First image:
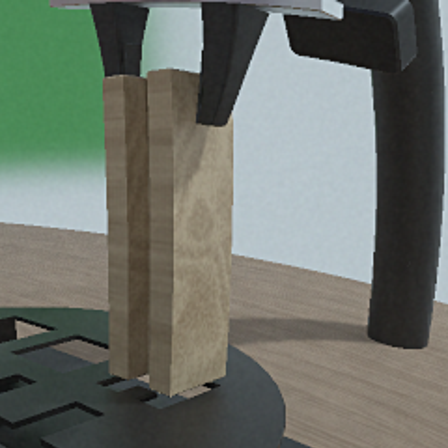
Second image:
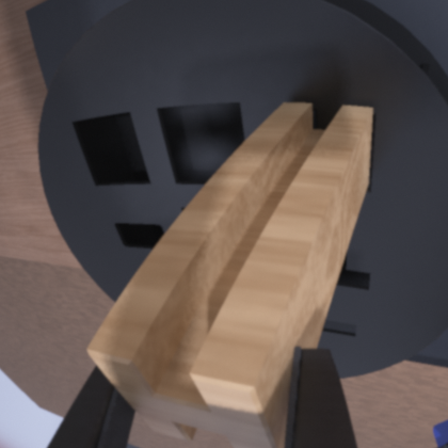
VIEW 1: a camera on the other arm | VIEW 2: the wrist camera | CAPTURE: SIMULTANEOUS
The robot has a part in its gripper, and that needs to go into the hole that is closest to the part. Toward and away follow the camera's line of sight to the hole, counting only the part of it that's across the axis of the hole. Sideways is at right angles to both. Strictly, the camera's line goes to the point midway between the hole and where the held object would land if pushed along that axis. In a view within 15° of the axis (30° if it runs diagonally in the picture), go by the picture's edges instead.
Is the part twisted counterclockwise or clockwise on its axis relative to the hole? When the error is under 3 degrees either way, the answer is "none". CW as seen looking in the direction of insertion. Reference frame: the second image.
none
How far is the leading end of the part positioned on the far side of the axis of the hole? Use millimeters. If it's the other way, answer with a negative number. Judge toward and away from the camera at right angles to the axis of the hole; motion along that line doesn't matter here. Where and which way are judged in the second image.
-4.7
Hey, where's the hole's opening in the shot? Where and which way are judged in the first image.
(158, 383)
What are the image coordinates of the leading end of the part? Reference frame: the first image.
(167, 375)
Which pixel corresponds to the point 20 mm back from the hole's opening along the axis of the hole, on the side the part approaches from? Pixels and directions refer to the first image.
(159, 339)
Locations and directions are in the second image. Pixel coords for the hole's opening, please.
(328, 150)
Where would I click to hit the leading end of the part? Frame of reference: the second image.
(328, 142)
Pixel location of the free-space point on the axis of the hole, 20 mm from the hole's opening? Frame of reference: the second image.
(316, 171)
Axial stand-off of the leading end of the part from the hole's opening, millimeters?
2.7 mm
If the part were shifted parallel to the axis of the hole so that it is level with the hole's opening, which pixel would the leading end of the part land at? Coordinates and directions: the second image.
(329, 140)
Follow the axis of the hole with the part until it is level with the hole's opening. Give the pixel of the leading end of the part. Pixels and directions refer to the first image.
(167, 381)
